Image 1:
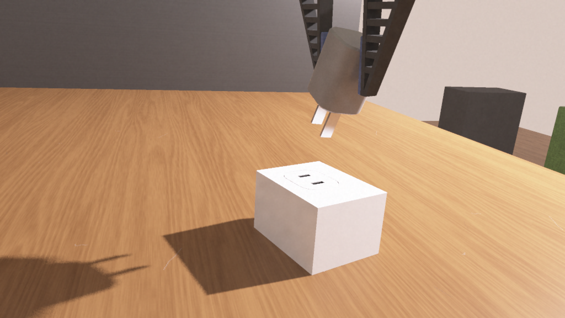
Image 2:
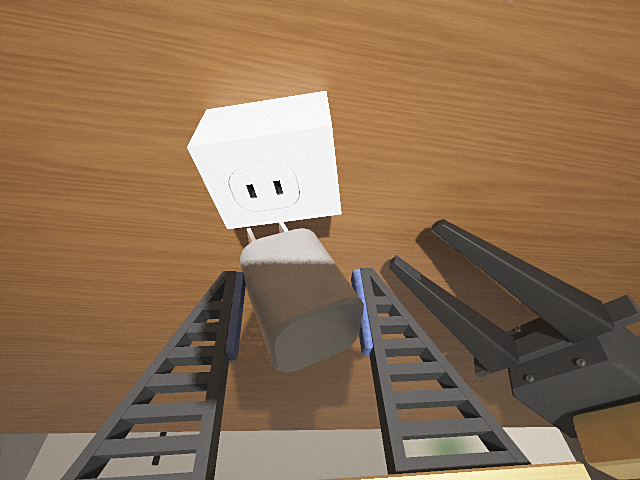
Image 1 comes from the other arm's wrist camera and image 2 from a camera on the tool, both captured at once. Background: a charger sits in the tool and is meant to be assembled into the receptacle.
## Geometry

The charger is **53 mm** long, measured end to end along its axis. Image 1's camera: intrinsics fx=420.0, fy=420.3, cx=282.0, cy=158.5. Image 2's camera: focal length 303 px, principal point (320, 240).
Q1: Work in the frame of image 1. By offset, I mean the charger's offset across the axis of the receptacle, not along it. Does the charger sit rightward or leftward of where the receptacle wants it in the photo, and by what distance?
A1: Rightward, 3 mm
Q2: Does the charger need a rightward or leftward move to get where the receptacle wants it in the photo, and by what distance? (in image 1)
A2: Leftward, 3 mm
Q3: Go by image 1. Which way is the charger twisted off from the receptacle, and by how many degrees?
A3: Clockwise, 10°
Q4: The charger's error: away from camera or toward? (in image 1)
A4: Toward the camera.
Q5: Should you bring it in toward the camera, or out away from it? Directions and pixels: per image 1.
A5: Out away from it
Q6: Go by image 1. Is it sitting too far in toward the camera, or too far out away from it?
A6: Too far in toward the camera
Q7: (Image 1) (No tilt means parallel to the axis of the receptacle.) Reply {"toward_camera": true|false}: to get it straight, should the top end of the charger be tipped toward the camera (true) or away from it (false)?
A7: {"toward_camera": false}
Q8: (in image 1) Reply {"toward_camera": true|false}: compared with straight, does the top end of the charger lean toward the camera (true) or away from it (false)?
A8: {"toward_camera": true}
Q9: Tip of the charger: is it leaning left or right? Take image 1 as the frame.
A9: Left.
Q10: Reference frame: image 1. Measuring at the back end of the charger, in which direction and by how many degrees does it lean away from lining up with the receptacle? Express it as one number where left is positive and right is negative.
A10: -16°
